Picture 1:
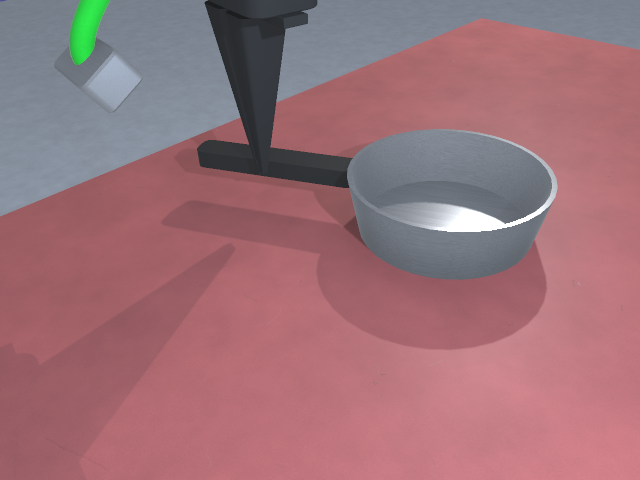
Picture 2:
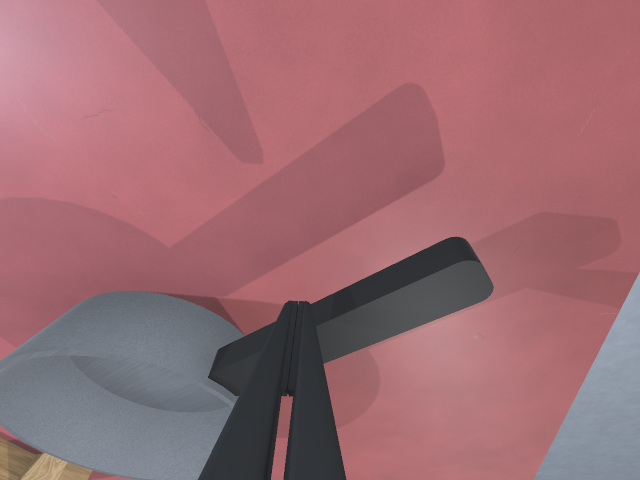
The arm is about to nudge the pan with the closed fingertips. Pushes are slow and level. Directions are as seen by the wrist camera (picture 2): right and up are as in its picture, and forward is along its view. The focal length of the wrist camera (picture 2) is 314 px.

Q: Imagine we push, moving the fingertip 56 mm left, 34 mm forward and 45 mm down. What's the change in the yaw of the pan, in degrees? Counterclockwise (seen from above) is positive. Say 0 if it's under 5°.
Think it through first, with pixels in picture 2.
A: The push goes from [298, 304] to [189, 381].
In picture 2, it goes mostly left.
The center of mass is at [164, 377]. Projected to the push's height, it's at [146, 415].
The push's line passes through the center of mass.
Pushing left, through the center of mass, slides it with almost no turn.
Answer: 0

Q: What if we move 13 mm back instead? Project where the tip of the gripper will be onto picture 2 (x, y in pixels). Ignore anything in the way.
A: [296, 311]

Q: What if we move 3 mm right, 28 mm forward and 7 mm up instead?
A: [309, 277]

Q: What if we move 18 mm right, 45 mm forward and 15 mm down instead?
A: [338, 313]

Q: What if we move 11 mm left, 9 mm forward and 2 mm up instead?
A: [273, 294]
